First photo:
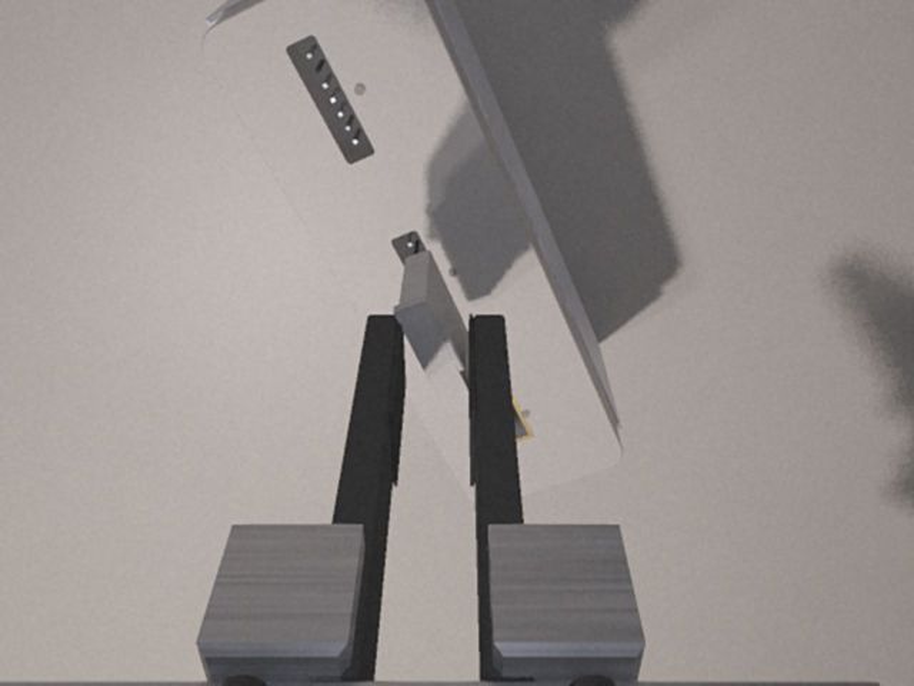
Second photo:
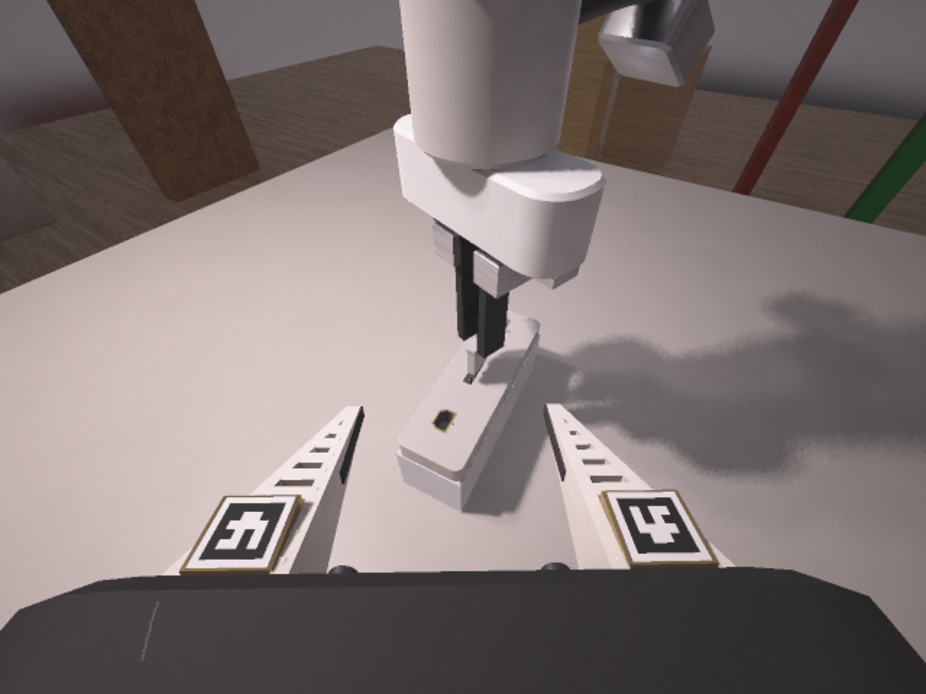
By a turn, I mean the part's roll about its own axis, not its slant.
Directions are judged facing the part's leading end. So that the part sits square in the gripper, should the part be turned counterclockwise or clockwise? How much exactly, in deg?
Counterclockwise, 22°
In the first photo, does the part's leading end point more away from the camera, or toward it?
Away
